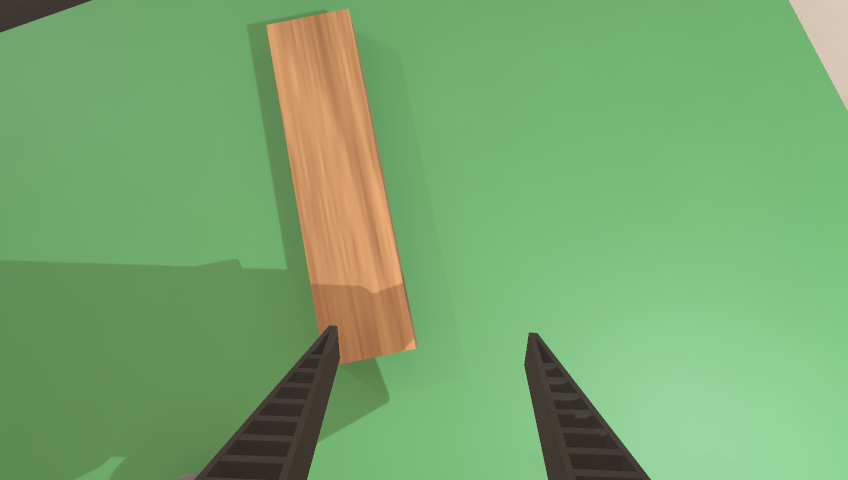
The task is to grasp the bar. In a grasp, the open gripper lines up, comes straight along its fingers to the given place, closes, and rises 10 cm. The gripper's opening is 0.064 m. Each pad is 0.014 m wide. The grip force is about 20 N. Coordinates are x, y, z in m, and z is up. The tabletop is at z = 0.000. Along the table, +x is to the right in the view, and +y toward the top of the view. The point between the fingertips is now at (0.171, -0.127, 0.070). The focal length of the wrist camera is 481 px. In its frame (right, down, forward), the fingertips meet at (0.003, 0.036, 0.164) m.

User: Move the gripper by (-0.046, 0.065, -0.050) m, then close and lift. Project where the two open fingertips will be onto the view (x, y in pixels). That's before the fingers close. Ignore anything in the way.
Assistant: (264, 191) and (401, 195)

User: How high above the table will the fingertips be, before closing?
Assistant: 0.020 m

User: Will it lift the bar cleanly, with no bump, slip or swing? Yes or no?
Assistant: Yes
